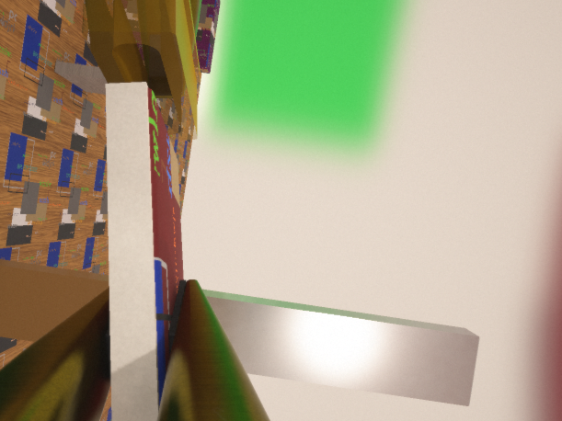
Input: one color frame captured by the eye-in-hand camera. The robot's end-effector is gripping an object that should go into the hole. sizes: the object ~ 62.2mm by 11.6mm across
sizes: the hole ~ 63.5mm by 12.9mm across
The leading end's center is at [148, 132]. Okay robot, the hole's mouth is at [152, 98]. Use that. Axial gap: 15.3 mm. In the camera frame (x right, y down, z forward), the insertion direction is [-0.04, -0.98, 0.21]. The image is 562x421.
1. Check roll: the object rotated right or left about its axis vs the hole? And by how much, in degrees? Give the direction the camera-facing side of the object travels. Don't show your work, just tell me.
0°
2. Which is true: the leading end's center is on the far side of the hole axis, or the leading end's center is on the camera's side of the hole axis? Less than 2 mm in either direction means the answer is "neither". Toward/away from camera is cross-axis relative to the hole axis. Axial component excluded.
Camera's side
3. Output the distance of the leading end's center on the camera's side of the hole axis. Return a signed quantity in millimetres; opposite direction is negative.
8.4
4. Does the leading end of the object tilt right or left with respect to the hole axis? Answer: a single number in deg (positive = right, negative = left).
-3
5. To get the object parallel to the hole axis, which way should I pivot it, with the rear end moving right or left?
Left
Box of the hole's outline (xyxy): [113, 43, 181, 134]
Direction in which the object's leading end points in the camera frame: [-0.09, -0.98, 0.20]
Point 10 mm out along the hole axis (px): [152, 126]
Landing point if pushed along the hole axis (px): [148, 85]
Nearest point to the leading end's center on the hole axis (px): [152, 142]
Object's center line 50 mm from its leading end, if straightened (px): [146, 298]
